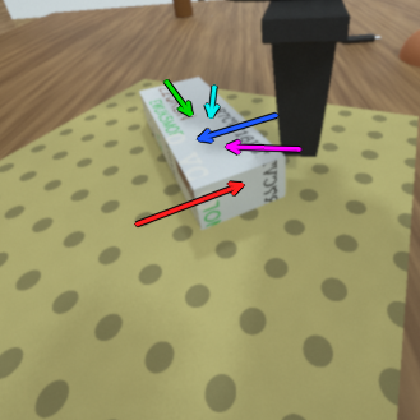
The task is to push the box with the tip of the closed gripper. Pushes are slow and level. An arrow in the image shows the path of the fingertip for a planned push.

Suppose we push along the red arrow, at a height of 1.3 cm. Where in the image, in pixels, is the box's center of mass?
(199, 135)

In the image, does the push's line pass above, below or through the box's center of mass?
Below it

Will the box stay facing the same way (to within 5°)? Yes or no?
No
